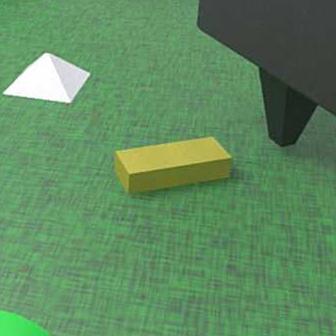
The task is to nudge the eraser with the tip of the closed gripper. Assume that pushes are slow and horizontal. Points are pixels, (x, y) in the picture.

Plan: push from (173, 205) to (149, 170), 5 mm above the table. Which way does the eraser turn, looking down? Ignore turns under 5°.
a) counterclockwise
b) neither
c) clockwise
c
